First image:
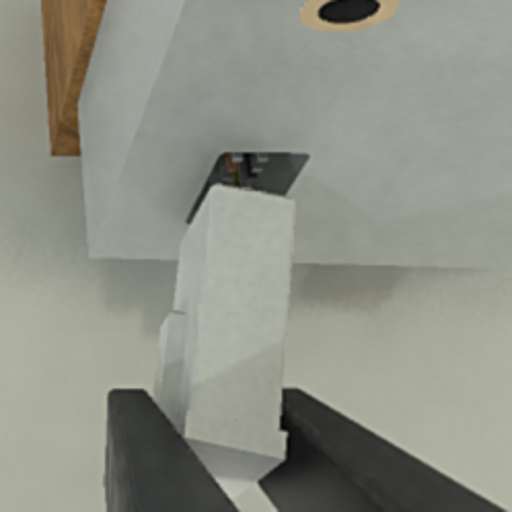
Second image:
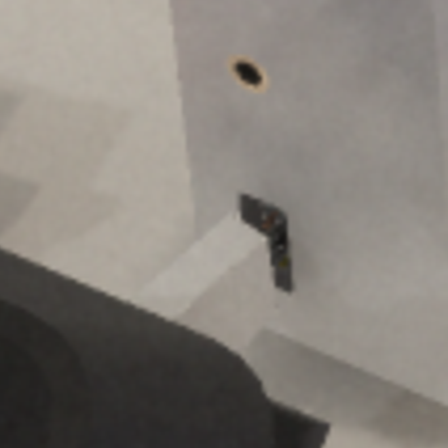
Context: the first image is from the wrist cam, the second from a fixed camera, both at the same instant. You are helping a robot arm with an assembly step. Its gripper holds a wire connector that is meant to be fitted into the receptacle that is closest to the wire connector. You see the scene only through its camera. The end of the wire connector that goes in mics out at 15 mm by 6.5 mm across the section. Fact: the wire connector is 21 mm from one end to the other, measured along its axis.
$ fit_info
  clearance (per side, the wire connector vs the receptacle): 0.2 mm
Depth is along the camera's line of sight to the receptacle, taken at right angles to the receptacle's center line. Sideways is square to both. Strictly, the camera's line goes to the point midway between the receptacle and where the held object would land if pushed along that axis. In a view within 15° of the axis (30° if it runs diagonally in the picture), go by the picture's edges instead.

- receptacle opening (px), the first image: [244, 191]
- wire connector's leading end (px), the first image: [235, 220]
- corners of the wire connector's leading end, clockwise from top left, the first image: [212, 181], [298, 197], [256, 256], [179, 241]
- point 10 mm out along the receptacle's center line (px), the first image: [260, 306]
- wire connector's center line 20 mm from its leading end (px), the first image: [212, 458]
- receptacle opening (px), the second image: [265, 243]
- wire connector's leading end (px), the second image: [255, 263]
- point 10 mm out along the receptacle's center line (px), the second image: [221, 297]
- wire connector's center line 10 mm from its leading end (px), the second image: [198, 313]
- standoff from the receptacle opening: 2 mm
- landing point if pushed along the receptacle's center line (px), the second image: [263, 253]
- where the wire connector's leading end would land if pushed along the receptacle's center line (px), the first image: [232, 200]

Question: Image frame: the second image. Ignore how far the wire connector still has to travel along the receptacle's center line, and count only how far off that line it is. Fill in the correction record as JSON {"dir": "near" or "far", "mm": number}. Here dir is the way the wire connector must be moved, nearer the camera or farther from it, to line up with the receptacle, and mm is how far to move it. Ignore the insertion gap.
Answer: {"dir": "near", "mm": 2}

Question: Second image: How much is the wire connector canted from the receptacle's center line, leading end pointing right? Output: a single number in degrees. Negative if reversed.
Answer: 8

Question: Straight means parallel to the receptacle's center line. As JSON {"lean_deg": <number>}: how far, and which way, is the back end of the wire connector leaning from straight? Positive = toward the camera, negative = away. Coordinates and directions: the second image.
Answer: {"lean_deg": -8}

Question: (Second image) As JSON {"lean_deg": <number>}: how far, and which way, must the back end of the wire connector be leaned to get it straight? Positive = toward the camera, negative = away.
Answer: {"lean_deg": 8}

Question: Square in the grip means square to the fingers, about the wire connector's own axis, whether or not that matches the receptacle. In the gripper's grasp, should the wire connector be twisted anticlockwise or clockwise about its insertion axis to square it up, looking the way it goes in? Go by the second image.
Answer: Clockwise

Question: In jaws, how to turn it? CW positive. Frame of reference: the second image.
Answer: +6°

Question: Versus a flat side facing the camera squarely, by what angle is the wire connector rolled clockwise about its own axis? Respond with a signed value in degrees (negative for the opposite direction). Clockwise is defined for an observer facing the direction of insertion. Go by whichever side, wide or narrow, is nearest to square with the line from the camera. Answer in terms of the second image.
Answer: -34

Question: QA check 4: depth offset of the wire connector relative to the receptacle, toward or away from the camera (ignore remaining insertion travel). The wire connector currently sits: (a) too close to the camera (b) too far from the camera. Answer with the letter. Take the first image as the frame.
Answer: b

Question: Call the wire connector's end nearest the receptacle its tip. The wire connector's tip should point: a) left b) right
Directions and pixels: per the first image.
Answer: a

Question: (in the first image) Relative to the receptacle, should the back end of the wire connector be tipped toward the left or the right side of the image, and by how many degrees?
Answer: Toward the right side, 11 degrees
